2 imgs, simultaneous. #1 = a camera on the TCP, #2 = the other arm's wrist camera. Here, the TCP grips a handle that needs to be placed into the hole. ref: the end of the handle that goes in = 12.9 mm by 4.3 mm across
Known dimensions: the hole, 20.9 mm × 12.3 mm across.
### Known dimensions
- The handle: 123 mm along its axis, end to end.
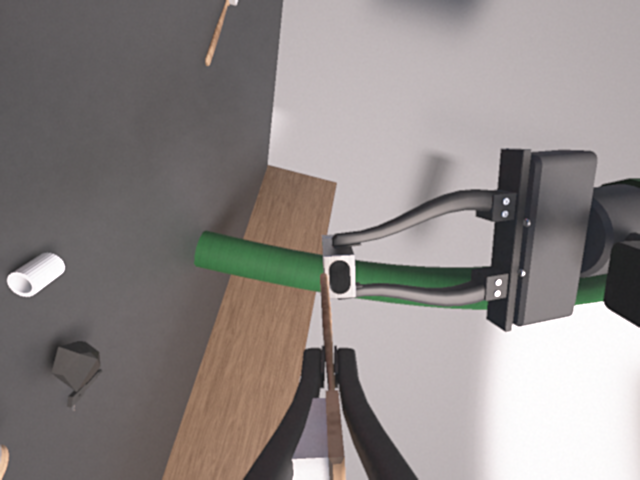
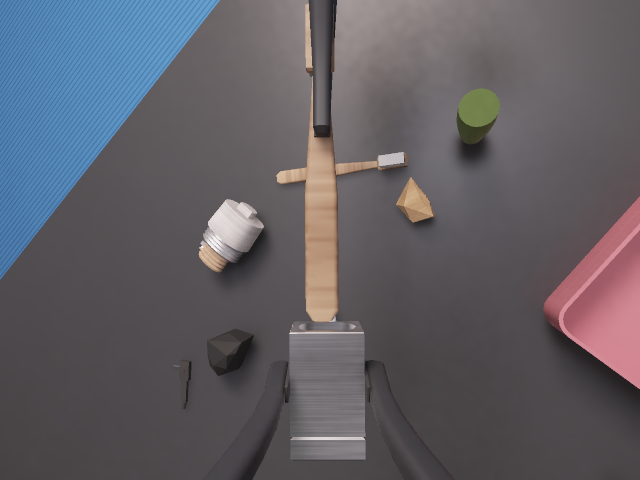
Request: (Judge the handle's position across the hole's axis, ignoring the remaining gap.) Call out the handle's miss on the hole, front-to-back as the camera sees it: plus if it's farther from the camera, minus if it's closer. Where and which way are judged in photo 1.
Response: +1 mm
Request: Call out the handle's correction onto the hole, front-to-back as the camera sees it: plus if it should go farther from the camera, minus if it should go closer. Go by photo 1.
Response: -1 mm
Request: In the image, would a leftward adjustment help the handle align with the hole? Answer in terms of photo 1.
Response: No
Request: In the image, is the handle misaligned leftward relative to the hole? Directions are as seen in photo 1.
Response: Yes
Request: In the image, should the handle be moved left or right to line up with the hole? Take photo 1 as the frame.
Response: Right
